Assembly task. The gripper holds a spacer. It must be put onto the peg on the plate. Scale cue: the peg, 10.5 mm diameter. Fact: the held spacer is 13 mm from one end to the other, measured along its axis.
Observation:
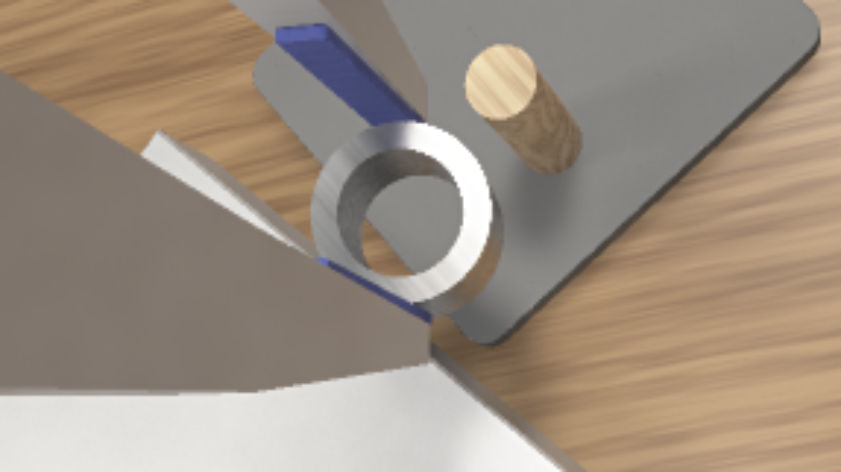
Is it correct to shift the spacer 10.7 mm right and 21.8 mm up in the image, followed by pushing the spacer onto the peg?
Not yet. Tilt the spacer's back end 8° left, pivoting on its lower end. Then make that move, and slide it straight on.

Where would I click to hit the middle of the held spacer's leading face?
(420,235)

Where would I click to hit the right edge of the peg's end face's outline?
(536,79)

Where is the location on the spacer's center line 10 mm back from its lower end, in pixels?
(404,217)

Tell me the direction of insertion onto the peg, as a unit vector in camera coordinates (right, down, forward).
[0.22, 0.01, 0.98]

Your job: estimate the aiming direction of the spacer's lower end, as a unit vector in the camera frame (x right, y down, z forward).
[0.08, 0.01, 1.00]

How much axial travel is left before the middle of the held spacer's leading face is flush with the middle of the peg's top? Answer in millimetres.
3.4 mm
